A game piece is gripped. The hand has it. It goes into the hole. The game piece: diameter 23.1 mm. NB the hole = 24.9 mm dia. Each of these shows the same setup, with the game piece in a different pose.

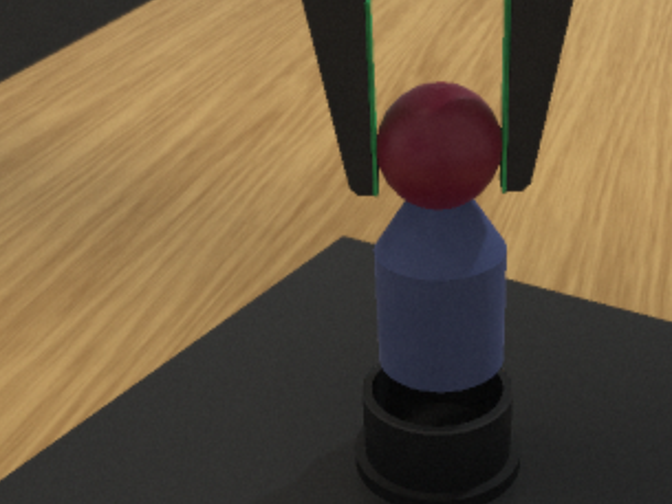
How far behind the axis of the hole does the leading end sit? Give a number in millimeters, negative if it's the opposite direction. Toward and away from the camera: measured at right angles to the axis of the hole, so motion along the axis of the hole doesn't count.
-0.2

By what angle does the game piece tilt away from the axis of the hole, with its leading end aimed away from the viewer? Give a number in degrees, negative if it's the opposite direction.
0
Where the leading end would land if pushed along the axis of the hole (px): [441, 386]
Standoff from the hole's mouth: 6.7 mm

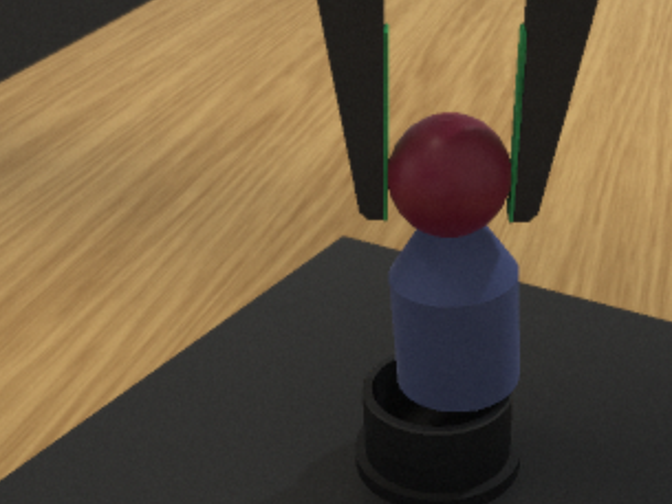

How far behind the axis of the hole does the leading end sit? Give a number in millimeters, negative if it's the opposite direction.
1.5

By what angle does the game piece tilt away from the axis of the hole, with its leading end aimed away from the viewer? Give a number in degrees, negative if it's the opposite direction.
2
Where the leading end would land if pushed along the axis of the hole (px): [458, 381]
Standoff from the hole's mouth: 1.5 mm

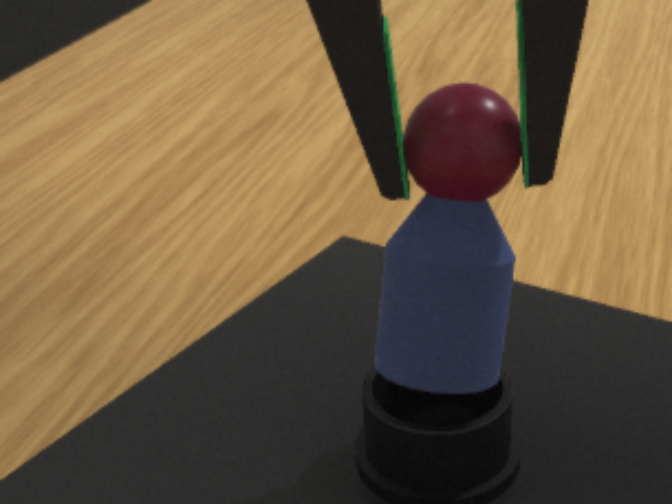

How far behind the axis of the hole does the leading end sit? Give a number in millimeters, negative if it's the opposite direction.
-3.2

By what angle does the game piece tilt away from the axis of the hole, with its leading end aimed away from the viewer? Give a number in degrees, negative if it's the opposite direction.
-16
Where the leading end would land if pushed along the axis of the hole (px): [436, 396]
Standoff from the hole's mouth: 5.5 mm

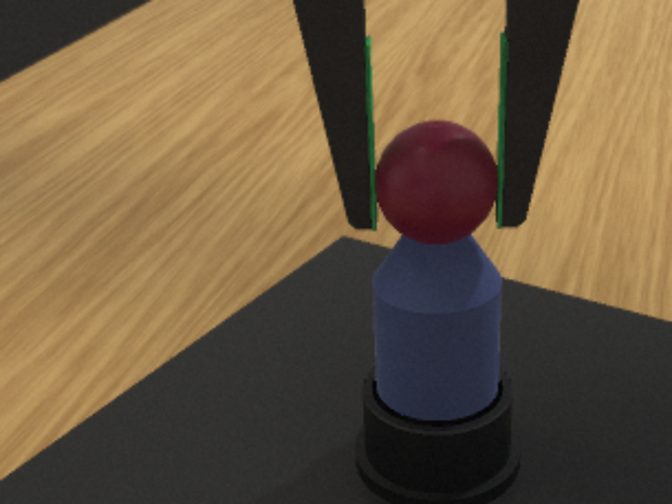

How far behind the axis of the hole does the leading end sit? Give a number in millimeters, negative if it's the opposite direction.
0.0

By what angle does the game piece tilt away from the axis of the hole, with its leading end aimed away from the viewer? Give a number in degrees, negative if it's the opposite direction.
0
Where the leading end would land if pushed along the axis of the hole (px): [437, 386]
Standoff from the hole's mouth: 0.2 mm

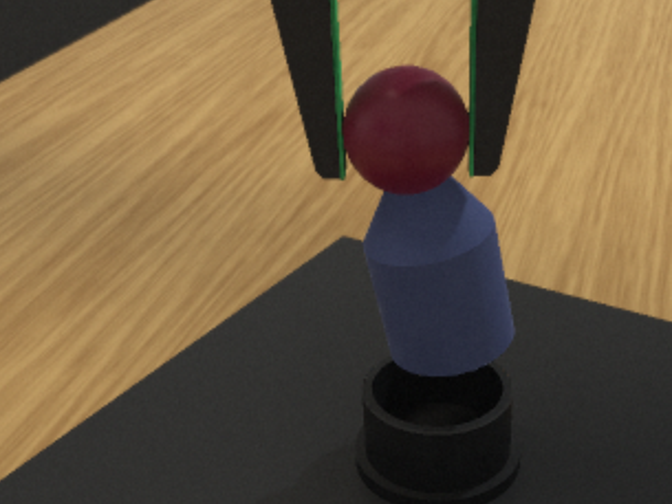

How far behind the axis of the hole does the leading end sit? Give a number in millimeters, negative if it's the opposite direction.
-0.1

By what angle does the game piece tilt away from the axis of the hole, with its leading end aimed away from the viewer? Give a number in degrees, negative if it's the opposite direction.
1
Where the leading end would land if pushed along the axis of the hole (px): [451, 386]
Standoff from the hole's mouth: 10.4 mm

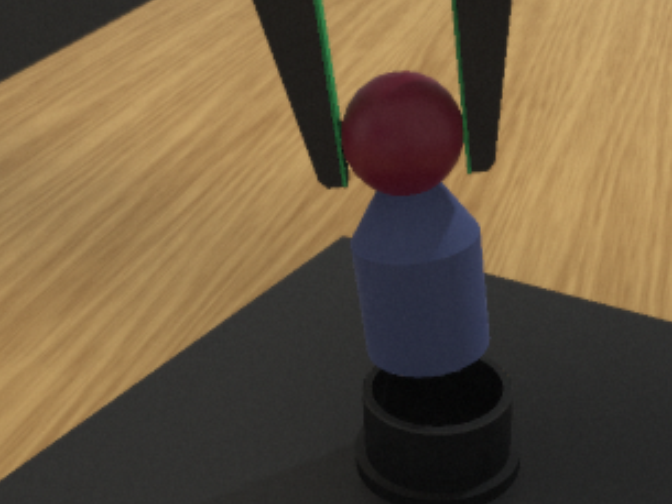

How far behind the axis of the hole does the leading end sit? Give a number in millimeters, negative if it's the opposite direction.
2.7

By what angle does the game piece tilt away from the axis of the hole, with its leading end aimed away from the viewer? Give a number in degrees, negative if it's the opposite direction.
-2
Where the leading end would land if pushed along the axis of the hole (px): [428, 377]
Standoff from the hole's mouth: 7.5 mm

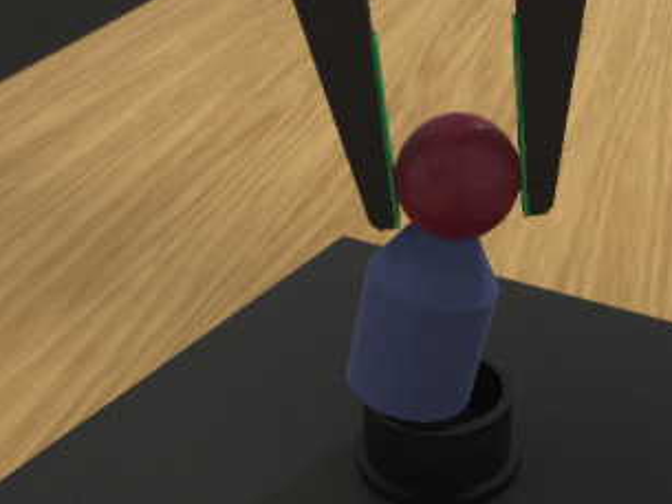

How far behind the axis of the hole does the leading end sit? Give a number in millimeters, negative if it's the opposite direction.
-4.8

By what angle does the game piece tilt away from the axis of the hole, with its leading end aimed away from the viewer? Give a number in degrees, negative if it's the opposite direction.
-2
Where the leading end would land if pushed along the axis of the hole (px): [407, 401]
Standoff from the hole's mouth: 3.7 mm

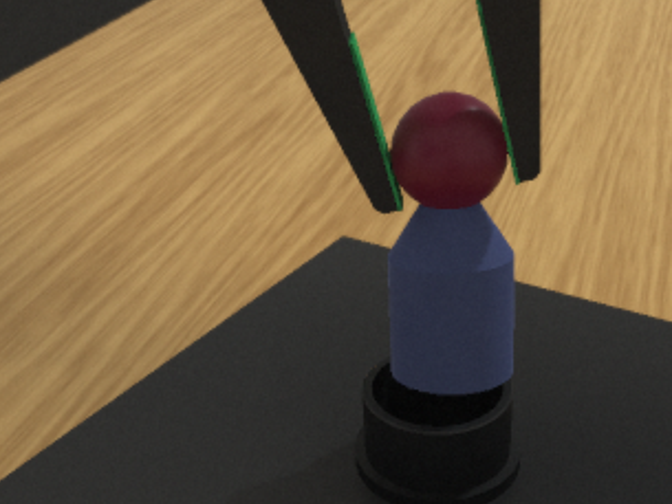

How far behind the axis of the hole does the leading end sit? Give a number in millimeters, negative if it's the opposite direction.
1.7

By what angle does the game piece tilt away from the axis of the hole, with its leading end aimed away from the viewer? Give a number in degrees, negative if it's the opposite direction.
-11
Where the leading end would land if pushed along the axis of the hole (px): [452, 381]
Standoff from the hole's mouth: 2.4 mm
